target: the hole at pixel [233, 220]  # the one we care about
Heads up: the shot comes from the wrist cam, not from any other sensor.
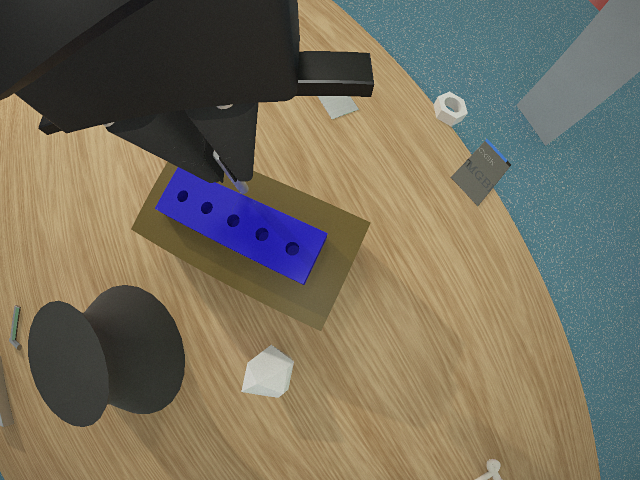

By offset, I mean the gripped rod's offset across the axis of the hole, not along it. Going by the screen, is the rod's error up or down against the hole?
The error is up on the screen.
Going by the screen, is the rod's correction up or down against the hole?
The correction is down on the screen.
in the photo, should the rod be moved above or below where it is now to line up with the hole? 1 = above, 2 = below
2
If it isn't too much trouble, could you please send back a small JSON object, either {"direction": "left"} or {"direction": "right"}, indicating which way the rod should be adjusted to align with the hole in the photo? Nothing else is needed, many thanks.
{"direction": "left"}
